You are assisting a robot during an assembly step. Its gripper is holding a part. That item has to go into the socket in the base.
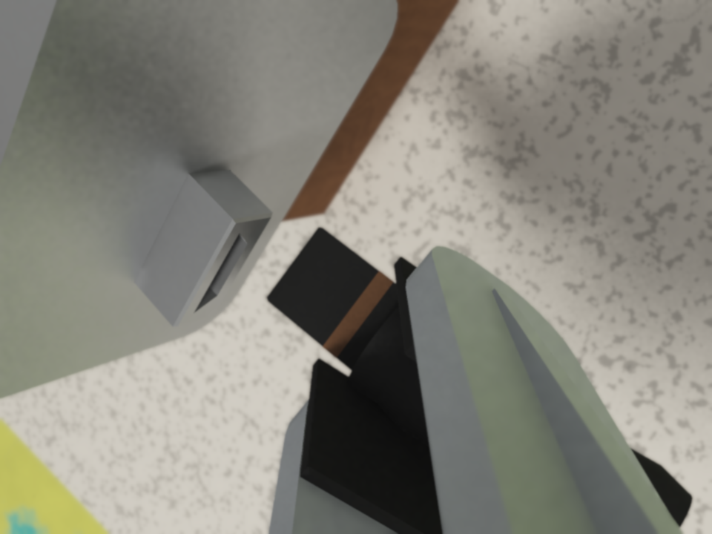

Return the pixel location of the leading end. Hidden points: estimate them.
(295, 263)
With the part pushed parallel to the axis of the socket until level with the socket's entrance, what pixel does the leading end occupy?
(288, 257)
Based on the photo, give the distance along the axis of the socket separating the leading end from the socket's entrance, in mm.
1 mm
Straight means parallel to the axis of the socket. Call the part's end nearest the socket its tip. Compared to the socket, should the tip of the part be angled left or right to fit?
Right.
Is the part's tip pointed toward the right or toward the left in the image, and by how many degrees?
Toward the left, 7°
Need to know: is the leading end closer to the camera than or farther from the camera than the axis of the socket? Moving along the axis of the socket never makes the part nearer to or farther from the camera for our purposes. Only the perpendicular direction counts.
farther
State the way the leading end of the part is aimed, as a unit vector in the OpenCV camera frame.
[-0.76, -0.59, 0.28]
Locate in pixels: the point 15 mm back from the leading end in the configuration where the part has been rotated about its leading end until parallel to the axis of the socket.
(366, 335)
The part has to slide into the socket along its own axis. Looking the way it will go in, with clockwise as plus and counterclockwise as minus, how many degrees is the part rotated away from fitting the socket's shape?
+24°
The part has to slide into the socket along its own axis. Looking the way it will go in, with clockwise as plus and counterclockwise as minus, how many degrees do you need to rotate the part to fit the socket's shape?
-24°
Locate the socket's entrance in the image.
(224, 272)
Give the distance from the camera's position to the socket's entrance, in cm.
9.3 cm
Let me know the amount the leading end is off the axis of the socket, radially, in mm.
14 mm
